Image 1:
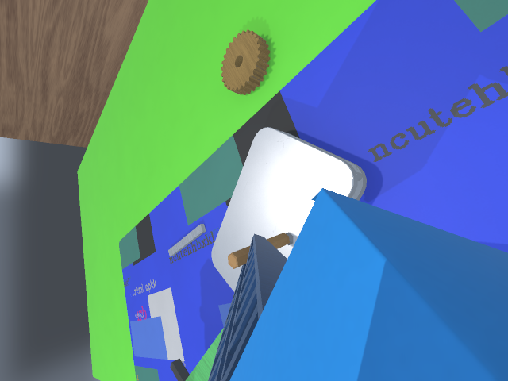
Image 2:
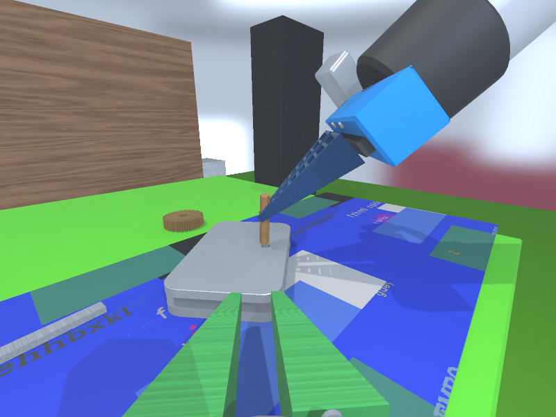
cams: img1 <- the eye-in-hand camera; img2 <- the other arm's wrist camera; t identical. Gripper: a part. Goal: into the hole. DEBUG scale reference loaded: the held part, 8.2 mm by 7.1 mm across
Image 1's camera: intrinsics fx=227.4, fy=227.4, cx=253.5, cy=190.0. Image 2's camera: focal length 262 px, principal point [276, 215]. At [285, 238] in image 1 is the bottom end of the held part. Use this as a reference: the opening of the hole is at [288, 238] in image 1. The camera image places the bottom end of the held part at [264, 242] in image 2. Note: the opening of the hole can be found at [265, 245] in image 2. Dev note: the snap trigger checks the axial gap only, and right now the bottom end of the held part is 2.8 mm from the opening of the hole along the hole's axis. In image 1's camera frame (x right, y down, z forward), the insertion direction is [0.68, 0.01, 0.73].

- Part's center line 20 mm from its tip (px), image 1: [264, 247]
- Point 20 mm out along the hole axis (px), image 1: [268, 243]
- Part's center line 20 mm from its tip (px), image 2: [264, 221]
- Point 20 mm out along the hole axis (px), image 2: [264, 224]
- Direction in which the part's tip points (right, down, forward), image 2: [-0.03, 0.90, 0.42]
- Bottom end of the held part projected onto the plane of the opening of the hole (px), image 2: [264, 245]
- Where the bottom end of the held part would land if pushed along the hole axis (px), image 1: [287, 238]
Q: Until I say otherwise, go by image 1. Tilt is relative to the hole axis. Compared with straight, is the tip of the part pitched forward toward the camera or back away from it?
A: The tip is pitched forward toward the camera.
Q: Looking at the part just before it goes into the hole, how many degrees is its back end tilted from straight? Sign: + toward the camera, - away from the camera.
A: -3°
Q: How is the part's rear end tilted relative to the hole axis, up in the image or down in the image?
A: Down
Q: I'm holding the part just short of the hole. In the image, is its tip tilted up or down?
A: Up
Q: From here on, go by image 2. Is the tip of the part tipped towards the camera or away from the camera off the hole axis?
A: Away
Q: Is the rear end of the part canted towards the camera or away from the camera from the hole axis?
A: Towards
